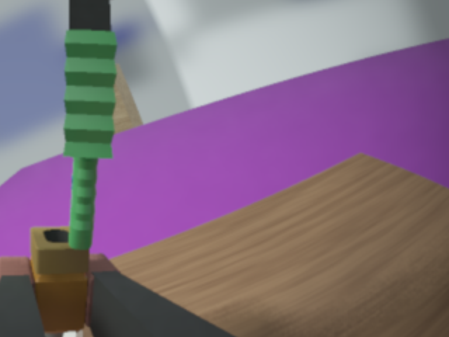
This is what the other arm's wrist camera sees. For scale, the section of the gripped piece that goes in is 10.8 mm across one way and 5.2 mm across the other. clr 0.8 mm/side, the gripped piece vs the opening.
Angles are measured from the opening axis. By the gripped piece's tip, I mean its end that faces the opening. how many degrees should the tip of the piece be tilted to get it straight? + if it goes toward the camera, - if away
+9°

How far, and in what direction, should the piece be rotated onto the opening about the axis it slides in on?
12 degrees counterclockwise

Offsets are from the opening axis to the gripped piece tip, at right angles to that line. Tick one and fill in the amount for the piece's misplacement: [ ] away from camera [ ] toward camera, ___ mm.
Toward camera, 7 mm

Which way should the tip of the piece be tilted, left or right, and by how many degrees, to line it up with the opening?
Right, 2 degrees

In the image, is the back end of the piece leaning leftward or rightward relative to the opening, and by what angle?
Rightward, 2°

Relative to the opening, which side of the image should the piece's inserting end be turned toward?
Right

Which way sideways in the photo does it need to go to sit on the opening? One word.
left
